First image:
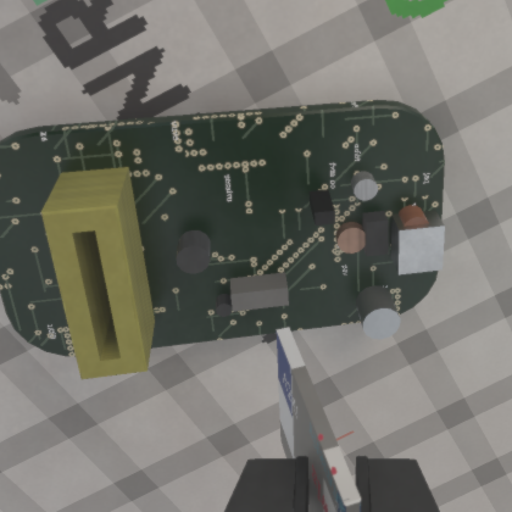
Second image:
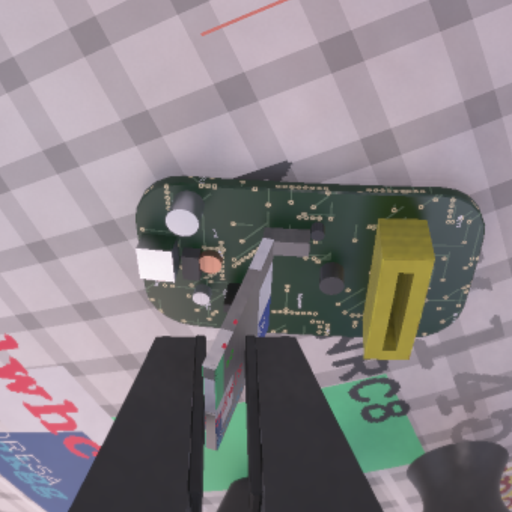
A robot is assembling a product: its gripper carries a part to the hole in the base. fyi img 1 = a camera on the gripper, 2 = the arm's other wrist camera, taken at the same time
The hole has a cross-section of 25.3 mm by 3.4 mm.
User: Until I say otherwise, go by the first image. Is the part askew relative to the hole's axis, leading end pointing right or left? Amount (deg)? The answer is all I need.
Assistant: Left, 10°
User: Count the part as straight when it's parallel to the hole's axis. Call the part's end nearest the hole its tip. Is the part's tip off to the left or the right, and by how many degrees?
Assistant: The left, 10°
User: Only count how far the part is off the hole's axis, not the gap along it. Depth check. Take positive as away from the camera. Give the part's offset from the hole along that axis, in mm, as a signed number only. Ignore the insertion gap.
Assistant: +10.7
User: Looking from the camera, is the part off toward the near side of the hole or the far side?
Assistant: Far side
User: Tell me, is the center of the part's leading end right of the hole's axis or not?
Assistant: Yes
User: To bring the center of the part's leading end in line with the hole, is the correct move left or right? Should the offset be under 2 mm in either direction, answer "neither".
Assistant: Left
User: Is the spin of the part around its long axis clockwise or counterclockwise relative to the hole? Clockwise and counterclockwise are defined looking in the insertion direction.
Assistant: Clockwise
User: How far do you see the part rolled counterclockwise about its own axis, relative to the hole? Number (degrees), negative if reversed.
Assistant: -2
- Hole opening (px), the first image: (97, 298)
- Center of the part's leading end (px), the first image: (284, 385)
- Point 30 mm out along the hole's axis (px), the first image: (55, 452)
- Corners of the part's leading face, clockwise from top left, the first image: (275, 329), (288, 326), (292, 436), (280, 439)
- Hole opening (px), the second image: (397, 314)
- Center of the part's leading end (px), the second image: (266, 285)
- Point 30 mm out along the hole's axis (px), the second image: (407, 425)
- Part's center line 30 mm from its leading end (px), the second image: (214, 403)
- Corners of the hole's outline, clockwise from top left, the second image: (398, 272), (414, 273), (396, 350), (382, 350)
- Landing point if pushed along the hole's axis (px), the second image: (270, 257)
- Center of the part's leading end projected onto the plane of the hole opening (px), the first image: (280, 350)
